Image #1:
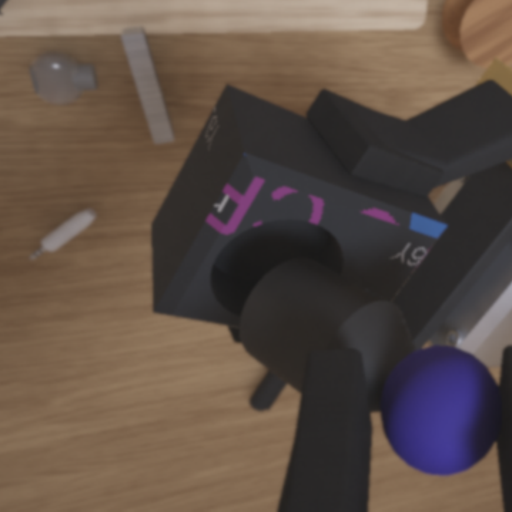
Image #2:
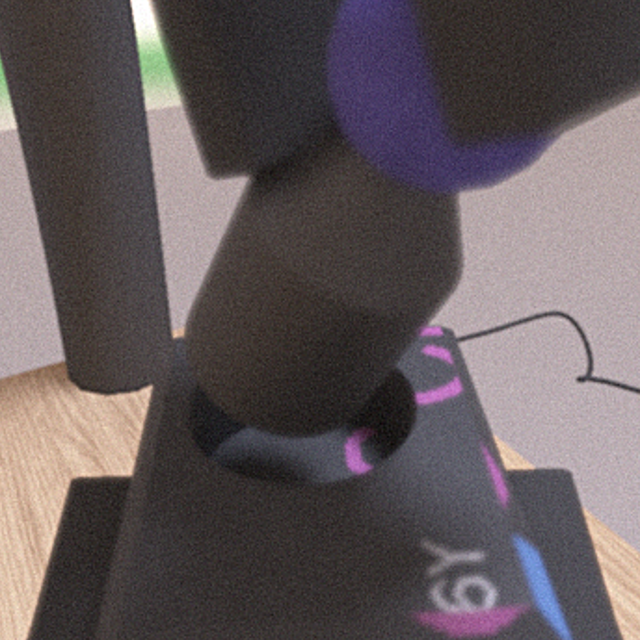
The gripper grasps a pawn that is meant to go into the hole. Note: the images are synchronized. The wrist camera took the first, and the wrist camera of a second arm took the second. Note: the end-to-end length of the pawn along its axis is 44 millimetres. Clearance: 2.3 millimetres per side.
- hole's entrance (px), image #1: [279, 272]
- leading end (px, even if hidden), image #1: [285, 308]
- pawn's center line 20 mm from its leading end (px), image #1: [365, 359]
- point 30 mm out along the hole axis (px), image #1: [316, 407]
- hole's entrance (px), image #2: [302, 402]
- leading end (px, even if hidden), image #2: [278, 352]
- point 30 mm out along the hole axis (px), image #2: [293, 124]
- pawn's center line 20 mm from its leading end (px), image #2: [362, 215]
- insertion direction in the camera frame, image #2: [0.01, 0.90, 0.45]
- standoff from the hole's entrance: 7.0 mm
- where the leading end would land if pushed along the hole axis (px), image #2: [281, 409]
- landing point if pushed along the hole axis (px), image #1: [278, 282]
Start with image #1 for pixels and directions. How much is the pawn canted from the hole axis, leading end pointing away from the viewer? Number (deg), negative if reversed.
6
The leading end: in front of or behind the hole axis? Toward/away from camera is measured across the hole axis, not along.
behind
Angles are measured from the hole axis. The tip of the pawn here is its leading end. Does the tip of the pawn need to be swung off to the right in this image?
Yes.
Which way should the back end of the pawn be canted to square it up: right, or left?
It should be canted left.
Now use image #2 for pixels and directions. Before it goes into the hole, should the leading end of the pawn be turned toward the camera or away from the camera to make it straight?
toward
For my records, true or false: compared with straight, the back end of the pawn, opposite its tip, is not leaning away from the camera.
True
